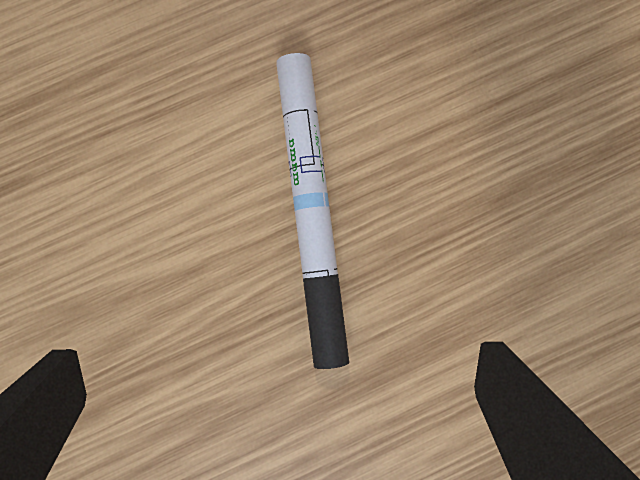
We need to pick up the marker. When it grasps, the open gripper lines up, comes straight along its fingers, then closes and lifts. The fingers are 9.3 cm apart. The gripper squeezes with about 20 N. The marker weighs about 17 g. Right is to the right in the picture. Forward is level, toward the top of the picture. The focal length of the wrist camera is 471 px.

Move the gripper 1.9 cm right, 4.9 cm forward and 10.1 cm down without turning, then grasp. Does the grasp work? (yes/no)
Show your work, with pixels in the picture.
Open fingertips: (232, 210) and (436, 208)
Their height above the table: 0.9 cm
Way in: clear.
The fingers overlap it by 1.1 cm from their tips.
Width at the pads: 1.6 cm
Once gripped, the pads press on it about 5° from head-on.
Weight: about 17 g
Center of mass: (312, 211)
The pads can hold that.
Answer: yes
